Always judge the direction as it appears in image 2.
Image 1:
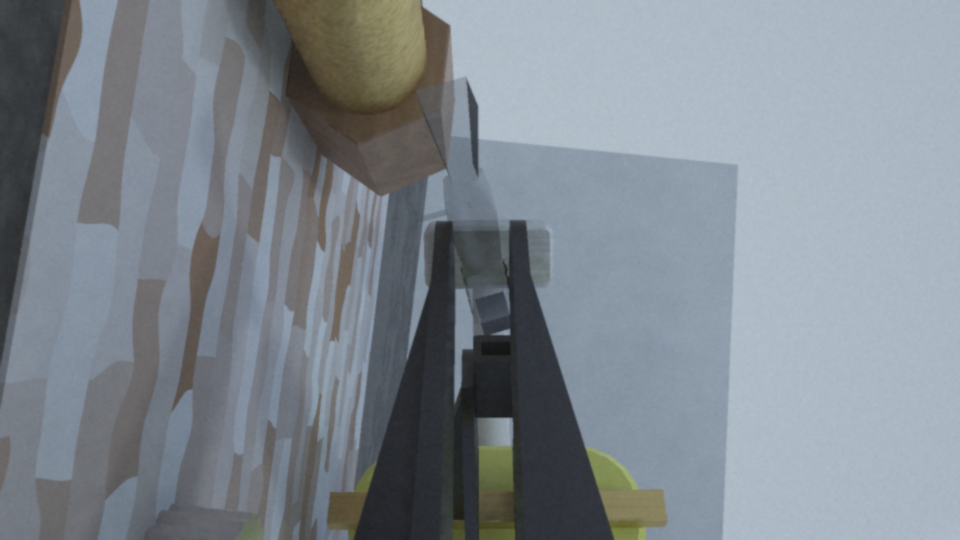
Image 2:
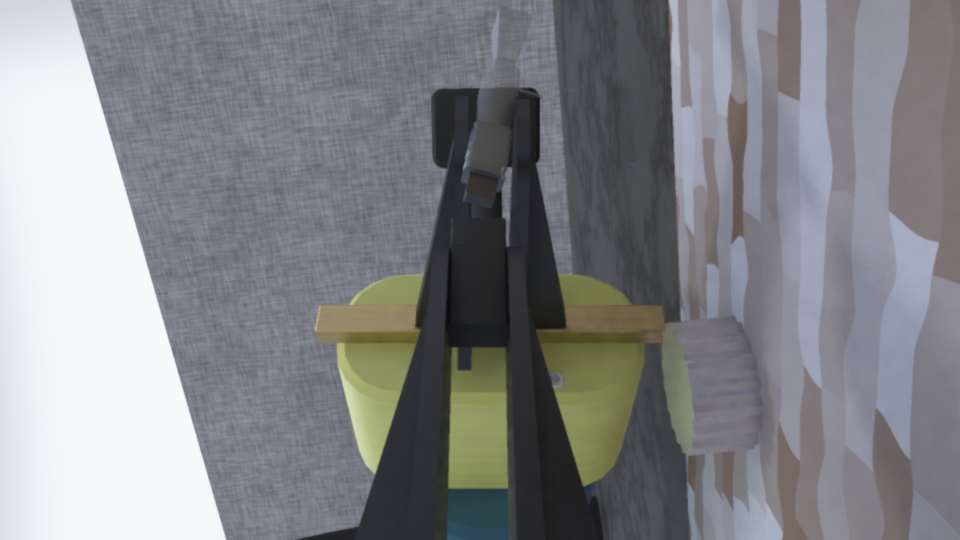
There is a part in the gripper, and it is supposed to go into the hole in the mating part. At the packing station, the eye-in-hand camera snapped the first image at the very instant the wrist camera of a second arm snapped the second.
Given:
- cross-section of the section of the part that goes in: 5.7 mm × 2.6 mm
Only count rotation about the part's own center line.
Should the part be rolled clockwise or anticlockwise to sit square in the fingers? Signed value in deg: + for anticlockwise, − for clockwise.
14
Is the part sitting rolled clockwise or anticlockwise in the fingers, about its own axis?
clockwise
